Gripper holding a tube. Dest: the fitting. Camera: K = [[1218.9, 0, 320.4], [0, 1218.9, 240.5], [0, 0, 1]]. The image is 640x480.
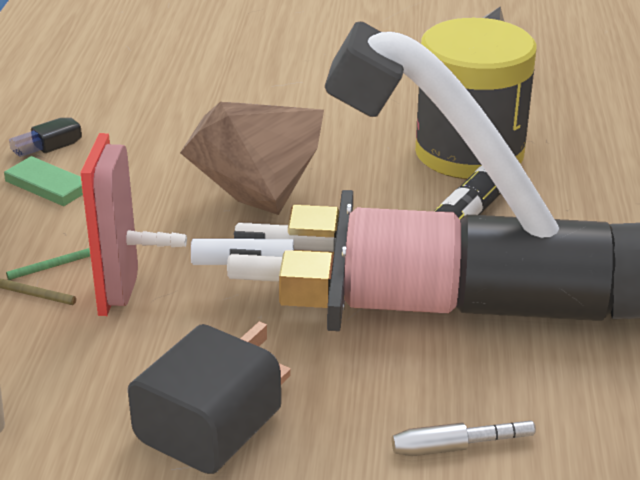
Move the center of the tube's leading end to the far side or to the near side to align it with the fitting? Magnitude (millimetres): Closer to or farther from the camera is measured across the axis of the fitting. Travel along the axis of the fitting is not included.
Hard to tell from this view: somewhere between 13.0 mm to the near side and 1.0 mm to the near side. I'd look again from closer, or from another side.

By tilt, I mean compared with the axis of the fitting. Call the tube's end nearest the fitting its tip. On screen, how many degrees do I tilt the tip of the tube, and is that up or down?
3°, up

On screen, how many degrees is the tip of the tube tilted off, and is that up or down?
3°, down

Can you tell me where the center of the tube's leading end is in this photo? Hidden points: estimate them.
(192, 251)

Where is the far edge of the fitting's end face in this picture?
(186, 240)

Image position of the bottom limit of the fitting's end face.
(185, 246)

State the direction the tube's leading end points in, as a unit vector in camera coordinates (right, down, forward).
[-1.00, 0.00, 0.03]

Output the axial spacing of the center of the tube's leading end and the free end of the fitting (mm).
3.0

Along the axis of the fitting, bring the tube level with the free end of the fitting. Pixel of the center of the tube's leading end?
(186, 251)

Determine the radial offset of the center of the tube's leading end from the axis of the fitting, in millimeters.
6.0
